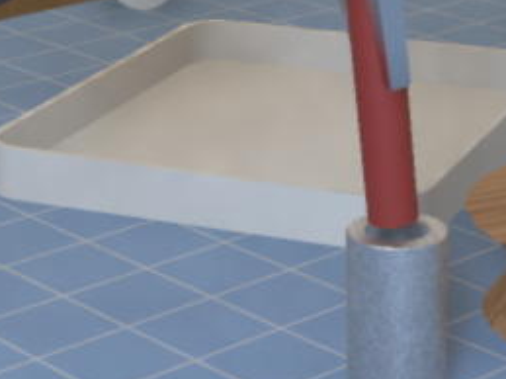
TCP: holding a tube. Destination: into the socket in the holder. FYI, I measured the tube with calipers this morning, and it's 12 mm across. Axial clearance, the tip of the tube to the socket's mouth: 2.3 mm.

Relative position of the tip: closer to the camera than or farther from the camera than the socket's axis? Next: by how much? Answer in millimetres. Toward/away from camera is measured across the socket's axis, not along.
1 mm farther
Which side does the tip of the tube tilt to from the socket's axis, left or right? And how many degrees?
5.1 degrees right
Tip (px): (393, 218)
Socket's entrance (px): (397, 229)
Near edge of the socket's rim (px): (397, 240)
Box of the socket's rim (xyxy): [367, 218, 427, 240]
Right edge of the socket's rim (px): (427, 229)
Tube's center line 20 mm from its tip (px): (385, 136)
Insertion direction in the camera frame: [0.00, 0.91, 0.41]
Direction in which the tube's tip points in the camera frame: [0.08, 0.89, 0.44]
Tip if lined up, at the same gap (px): (397, 220)
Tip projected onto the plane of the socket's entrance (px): (393, 227)
